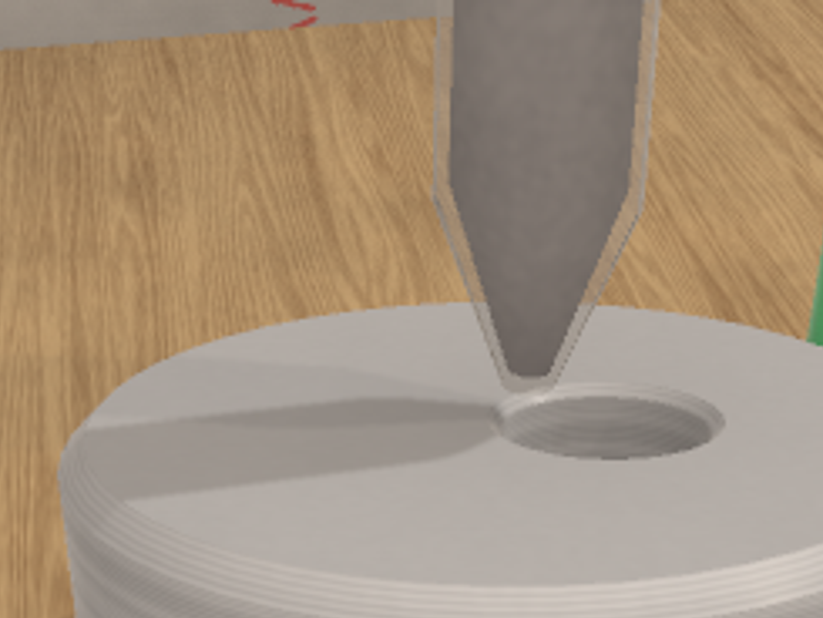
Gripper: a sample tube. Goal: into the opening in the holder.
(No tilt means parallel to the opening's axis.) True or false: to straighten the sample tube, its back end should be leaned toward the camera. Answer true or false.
false

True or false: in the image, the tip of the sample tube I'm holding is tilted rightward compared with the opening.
False

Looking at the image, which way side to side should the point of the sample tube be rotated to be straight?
Right

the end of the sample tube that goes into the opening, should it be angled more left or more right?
right

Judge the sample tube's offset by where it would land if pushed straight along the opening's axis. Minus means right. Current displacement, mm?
3.8 mm

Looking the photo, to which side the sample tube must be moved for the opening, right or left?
Right

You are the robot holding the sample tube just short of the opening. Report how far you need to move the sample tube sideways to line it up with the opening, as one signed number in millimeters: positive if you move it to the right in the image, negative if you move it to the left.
+3.8 mm
